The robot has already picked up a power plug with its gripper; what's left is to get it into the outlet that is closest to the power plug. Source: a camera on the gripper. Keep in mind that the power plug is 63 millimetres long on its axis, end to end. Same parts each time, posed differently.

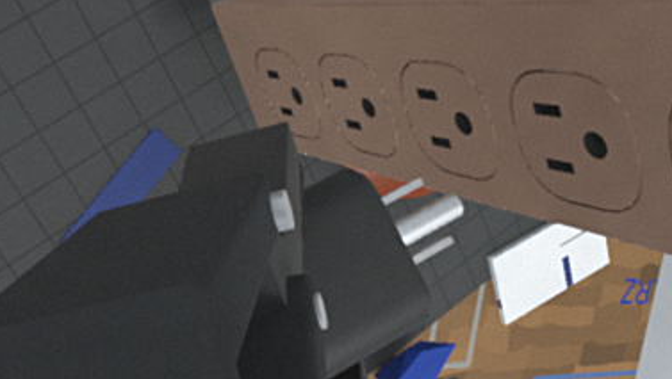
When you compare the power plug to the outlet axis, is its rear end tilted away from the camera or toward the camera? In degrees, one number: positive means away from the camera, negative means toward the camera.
2
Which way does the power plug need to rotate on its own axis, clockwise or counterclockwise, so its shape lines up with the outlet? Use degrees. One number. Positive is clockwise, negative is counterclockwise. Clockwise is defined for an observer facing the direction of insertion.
23
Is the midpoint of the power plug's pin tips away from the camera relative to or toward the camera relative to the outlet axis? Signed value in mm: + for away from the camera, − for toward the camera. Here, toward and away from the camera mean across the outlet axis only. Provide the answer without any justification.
3
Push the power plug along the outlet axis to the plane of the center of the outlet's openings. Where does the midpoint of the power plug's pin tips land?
(557,136)
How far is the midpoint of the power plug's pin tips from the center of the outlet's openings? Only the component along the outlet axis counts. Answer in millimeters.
31 mm

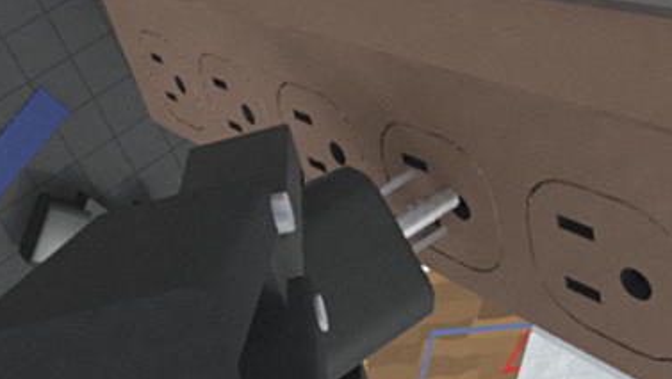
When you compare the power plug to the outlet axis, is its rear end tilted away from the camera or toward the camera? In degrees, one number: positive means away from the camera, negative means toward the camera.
1
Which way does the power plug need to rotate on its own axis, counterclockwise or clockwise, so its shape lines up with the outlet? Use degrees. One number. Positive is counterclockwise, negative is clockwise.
-29
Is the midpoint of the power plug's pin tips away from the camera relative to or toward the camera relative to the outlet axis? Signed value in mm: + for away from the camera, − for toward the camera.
0
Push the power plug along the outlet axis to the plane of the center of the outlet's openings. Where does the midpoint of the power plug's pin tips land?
(437,197)
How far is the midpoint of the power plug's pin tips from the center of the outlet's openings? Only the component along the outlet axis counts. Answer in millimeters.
0 mm

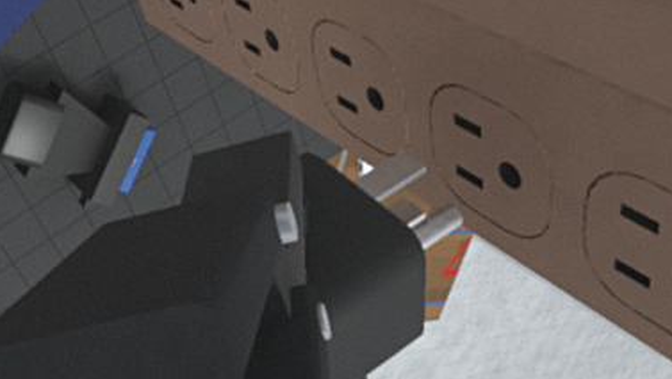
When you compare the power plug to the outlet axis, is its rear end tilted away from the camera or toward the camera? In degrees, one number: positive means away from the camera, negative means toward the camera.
0
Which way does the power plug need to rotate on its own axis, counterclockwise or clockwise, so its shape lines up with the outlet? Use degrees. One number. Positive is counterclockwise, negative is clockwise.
6
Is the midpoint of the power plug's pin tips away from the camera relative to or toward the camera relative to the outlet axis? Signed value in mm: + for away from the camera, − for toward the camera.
4
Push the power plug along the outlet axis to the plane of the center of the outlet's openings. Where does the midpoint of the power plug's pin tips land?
(478,168)
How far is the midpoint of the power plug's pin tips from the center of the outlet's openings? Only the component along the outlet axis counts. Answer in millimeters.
12 mm
